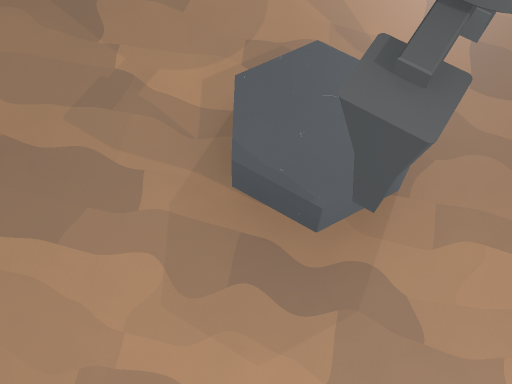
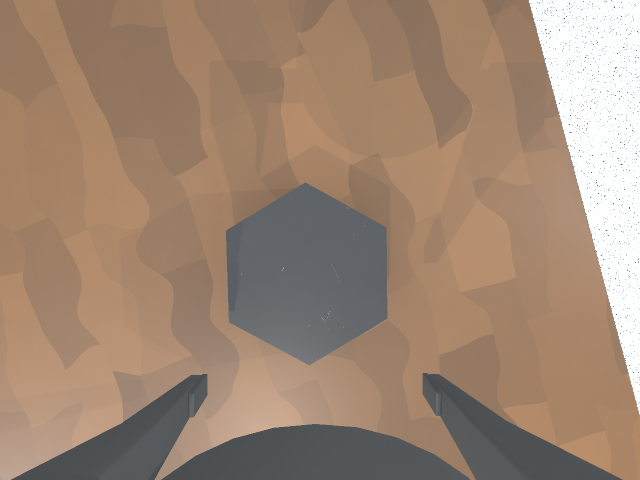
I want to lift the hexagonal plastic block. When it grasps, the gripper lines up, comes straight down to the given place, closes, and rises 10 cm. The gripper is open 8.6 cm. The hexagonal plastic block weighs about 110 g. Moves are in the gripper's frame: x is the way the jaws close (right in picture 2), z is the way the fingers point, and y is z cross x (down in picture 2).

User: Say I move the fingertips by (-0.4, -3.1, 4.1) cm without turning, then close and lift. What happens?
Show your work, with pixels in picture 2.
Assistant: Open fingertips: (223, 289) and (392, 289)
Their height above the table: 1.6 cm
Way in: clear.
The fingers overlap it by 0.9 cm from their tips.
Width at the pads: 7.6 cm
Once gripped, the pads press on it head-on.
Weight: about 110 g
Center of mass: (307, 271), 0.9 cm horizontally from the middle of where it's gripped
The pads can hold that.
Answer: It's held firmly, and lifts cleanly.

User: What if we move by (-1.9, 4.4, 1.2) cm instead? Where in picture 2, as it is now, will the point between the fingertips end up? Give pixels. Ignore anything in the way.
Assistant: (273, 471)

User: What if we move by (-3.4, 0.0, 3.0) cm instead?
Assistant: (245, 356)

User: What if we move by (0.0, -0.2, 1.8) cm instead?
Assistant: (315, 360)

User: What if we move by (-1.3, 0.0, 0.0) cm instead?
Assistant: (284, 383)
